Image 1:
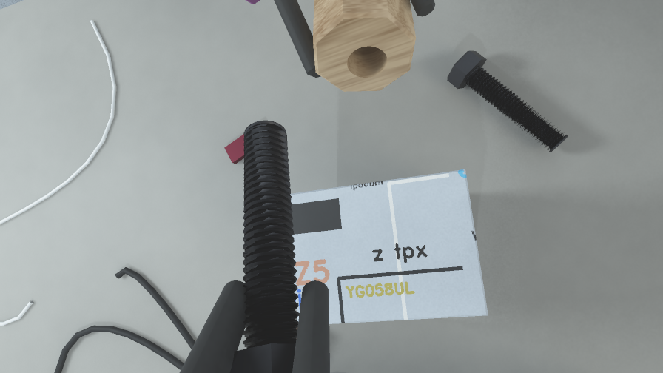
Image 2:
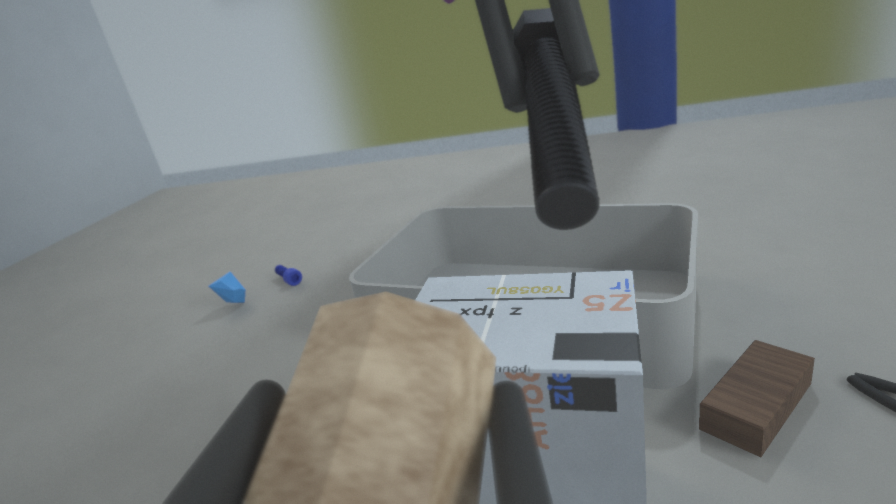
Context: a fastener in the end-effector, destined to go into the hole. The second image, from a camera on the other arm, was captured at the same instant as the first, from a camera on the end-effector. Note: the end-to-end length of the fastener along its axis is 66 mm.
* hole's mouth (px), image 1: [367, 62]
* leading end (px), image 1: [265, 133]
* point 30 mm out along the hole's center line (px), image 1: [372, 141]
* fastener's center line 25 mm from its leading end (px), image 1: [268, 213]
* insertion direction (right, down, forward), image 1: [0.00, -0.86, 0.50]
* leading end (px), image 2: [567, 208]
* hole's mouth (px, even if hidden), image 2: [403, 350]
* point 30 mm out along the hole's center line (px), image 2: [433, 228]
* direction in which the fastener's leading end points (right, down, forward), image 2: [-0.06, 0.73, -0.68]
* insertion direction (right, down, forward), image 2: [-0.16, 0.75, -0.64]
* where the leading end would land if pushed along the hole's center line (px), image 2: [564, 328]
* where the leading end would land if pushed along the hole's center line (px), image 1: [272, 66]
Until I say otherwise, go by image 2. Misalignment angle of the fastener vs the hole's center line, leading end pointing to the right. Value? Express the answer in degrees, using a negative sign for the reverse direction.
+6
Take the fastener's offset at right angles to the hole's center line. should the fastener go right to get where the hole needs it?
no
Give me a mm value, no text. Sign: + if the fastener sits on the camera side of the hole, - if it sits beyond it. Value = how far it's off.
14.6
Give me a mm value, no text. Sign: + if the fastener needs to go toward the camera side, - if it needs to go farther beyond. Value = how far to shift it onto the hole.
-14.6
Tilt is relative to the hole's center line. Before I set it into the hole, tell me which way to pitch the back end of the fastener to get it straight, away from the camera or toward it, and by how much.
Toward the camera by 2°
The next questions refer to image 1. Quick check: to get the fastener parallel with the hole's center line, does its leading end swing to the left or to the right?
right
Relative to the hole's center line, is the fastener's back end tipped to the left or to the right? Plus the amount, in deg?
6° right
